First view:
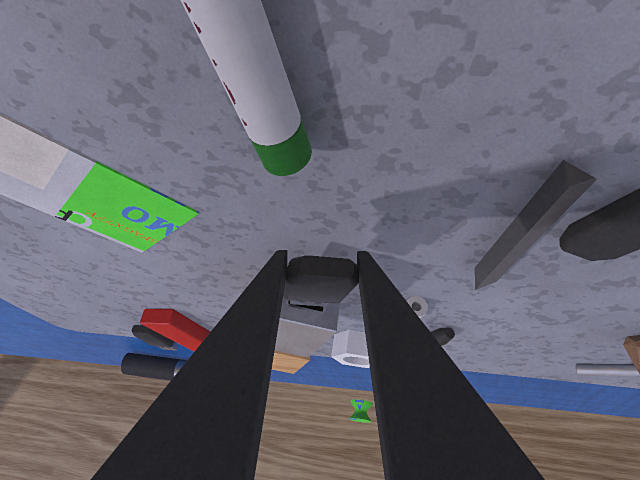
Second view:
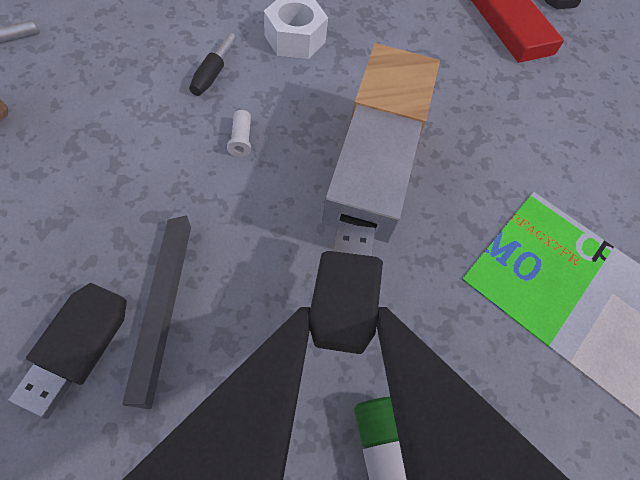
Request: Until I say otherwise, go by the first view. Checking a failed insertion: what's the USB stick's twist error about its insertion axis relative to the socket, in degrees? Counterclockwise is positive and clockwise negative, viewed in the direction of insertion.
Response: 8°

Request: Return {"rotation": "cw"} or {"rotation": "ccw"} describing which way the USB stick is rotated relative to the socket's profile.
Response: {"rotation": "ccw"}

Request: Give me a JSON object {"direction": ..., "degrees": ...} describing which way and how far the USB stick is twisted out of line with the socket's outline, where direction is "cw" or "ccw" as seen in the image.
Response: {"direction": "ccw", "degrees": 8}

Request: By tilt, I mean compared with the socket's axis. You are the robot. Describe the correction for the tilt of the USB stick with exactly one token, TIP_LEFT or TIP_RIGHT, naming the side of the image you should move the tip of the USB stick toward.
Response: TIP_LEFT

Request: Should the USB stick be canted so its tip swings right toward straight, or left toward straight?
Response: Left

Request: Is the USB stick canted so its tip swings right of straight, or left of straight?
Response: Right

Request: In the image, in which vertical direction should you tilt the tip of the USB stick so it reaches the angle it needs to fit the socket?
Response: Down

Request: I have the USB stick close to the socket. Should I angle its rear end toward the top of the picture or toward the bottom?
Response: Top

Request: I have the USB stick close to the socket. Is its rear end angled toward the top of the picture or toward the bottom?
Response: Bottom
